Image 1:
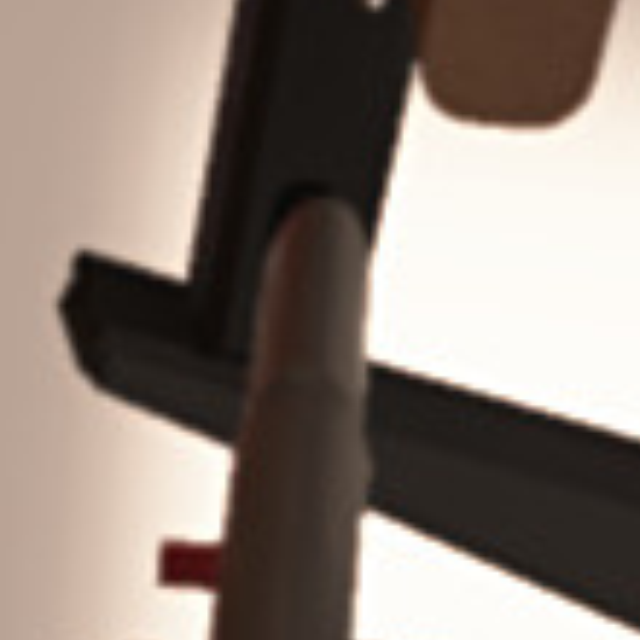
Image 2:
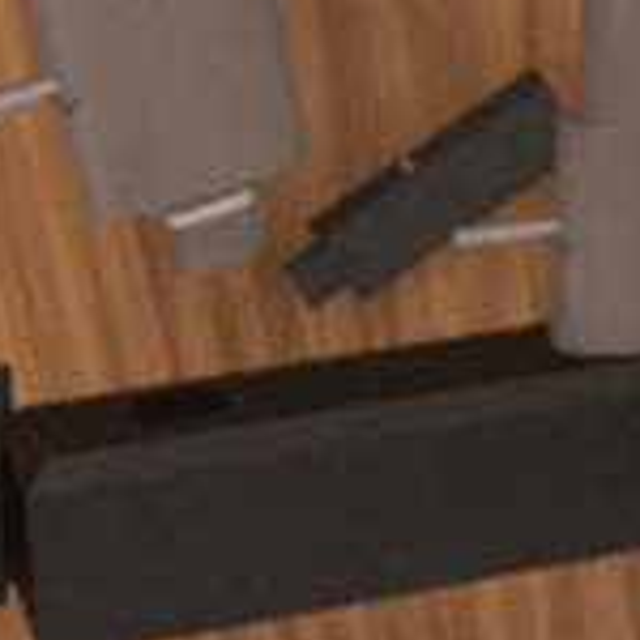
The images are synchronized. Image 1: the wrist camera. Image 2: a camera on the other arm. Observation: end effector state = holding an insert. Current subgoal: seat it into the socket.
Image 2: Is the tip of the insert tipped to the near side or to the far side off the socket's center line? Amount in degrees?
Near side, 3.8°

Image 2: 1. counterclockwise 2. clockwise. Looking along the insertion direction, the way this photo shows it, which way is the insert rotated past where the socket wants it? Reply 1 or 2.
1

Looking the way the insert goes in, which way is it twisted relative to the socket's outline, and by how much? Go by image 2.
Counterclockwise, 5.9°

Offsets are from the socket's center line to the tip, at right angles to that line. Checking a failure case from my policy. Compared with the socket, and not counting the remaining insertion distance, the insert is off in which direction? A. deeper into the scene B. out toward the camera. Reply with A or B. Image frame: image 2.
A
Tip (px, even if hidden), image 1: (321, 251)
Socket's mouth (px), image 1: (299, 227)
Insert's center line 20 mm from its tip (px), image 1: (302, 430)
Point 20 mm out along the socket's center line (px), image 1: (322, 357)
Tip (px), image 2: (221, 257)
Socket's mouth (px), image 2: (178, 406)
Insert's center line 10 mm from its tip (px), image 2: (188, 127)
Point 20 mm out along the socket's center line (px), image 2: (165, 153)
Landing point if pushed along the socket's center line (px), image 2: (227, 397)
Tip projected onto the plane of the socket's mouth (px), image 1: (308, 181)
